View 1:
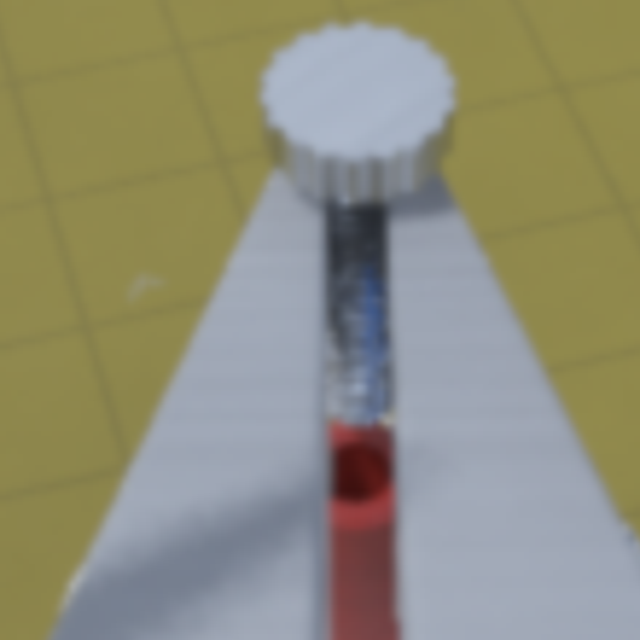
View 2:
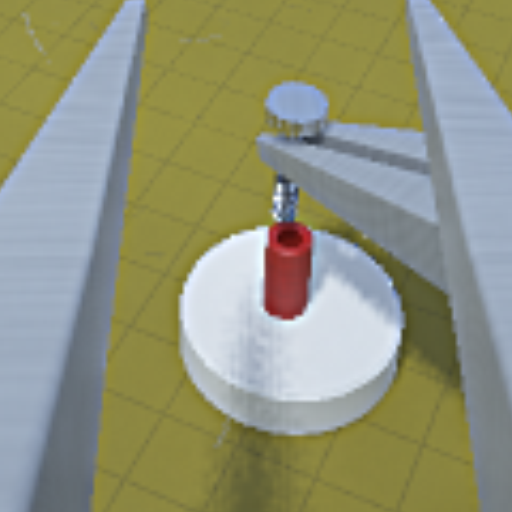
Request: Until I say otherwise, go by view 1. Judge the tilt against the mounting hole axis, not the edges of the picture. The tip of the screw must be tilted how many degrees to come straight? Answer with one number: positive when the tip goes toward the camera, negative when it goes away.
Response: +2°

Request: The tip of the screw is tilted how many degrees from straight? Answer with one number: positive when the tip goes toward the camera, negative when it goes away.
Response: -2°

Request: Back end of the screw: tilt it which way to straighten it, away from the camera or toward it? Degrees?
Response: Away from the camera, 2°

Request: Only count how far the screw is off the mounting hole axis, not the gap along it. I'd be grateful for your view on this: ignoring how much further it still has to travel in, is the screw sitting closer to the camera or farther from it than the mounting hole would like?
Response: farther
